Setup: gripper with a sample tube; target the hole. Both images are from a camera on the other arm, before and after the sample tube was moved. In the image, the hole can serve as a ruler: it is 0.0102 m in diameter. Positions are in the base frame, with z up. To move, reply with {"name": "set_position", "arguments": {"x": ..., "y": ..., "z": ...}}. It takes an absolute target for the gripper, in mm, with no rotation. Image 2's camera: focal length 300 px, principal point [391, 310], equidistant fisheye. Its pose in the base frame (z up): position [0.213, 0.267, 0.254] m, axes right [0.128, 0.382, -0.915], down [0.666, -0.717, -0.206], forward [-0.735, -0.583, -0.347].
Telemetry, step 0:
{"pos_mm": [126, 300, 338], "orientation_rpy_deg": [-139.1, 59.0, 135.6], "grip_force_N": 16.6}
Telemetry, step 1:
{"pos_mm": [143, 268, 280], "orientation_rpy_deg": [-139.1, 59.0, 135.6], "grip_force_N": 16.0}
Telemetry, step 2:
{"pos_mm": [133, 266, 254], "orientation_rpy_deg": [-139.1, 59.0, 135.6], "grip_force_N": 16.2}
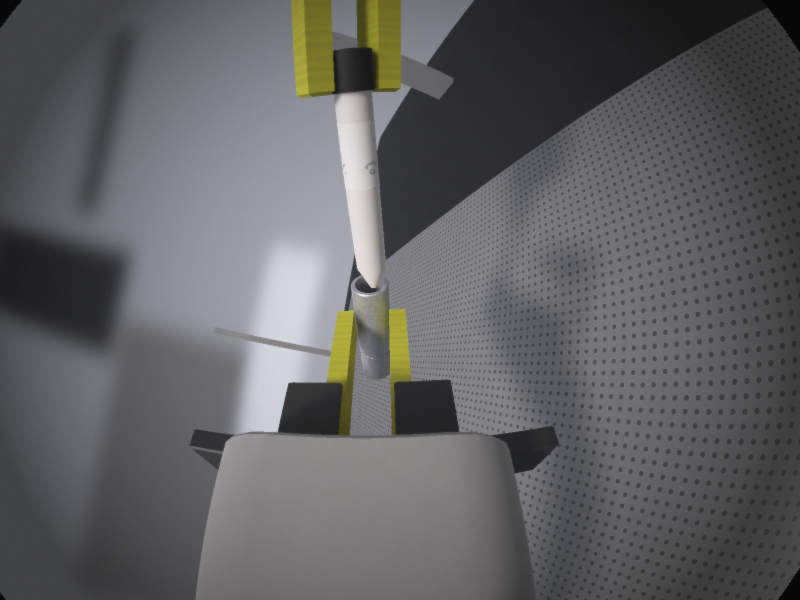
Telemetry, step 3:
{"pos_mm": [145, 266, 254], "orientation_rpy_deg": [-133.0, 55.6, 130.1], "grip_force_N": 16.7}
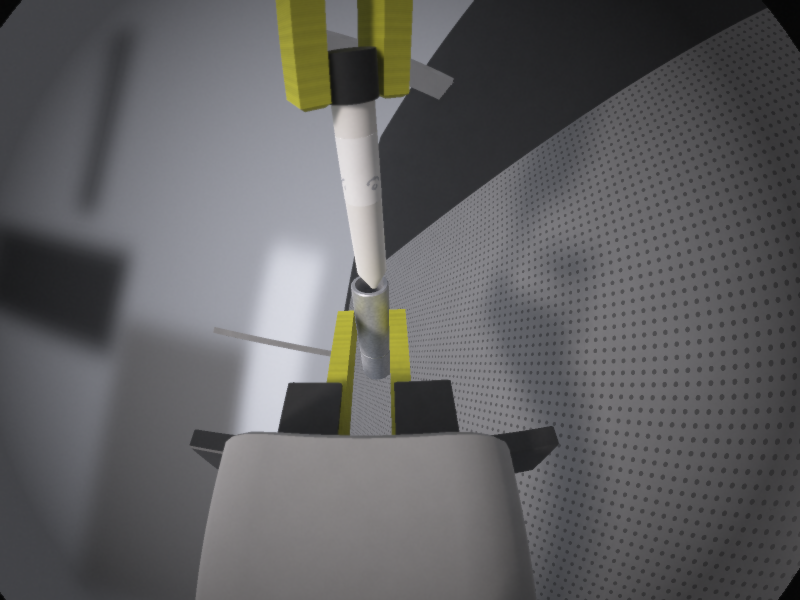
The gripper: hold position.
{"name": "set_position", "arguments": {"x": 145, "y": 266, "z": 254}}
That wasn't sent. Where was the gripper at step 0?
[126, 300, 338]
